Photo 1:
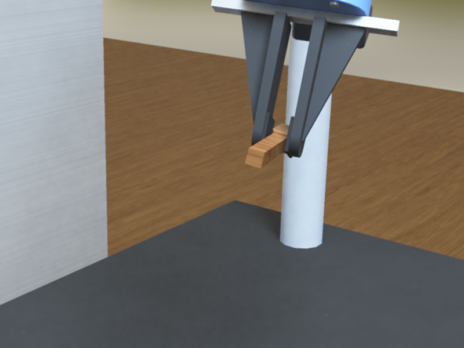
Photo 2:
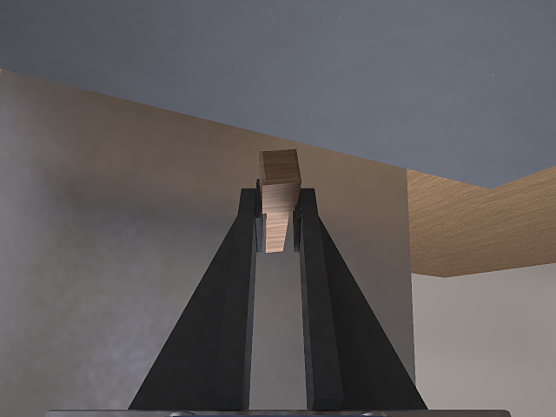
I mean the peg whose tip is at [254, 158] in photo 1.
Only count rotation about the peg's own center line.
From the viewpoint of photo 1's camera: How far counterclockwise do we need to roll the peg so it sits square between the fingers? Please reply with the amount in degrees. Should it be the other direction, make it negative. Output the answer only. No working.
+6
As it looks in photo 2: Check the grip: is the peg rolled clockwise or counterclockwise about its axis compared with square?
Counterclockwise
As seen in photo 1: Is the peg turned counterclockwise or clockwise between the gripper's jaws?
Clockwise
